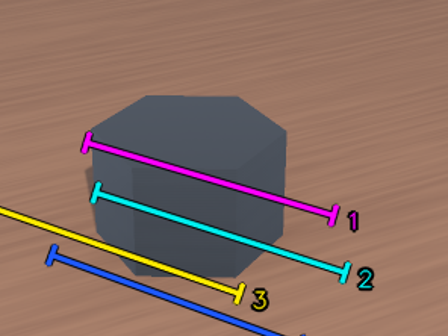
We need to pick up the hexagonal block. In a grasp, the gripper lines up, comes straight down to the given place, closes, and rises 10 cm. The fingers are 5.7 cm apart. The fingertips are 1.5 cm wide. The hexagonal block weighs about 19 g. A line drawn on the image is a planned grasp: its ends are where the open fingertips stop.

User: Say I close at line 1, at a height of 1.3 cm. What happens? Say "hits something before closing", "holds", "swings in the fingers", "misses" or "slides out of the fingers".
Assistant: holds
